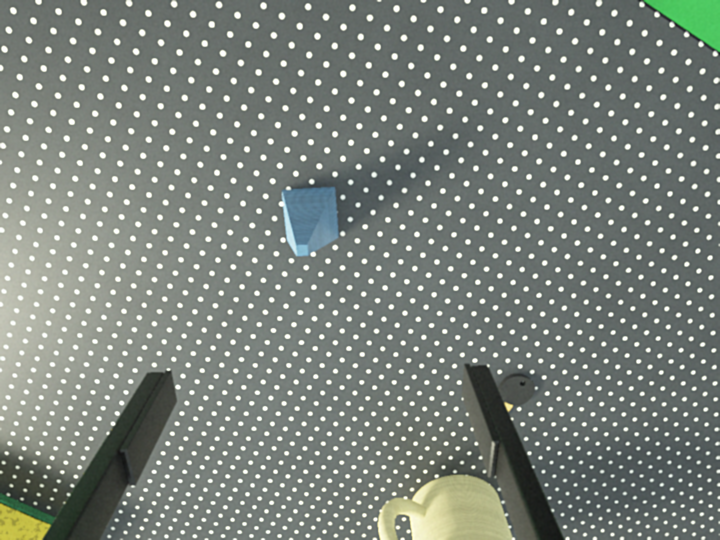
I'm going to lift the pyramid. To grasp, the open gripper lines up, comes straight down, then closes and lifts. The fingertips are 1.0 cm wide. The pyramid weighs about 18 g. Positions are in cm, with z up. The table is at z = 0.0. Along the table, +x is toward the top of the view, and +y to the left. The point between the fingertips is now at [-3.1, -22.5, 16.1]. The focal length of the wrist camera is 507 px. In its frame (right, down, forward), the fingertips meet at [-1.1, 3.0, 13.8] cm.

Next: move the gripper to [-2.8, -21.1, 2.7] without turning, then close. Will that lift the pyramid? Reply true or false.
true

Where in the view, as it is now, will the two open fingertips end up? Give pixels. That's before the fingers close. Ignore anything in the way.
[229, 221] and [381, 218]

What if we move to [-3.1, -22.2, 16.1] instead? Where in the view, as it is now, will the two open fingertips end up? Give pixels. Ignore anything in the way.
[162, 385] and [450, 379]

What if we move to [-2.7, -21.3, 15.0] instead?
[144, 353] and [416, 348]

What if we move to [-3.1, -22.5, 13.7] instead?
[198, 339] and [447, 334]

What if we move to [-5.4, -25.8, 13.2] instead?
[307, 389] and [534, 384]

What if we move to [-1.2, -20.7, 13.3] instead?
[135, 279] and [390, 274]

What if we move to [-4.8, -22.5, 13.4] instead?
[207, 380] and [442, 375]

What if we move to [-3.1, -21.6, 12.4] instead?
[182, 319] and [412, 314]

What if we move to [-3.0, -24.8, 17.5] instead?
[250, 416] and [567, 409]
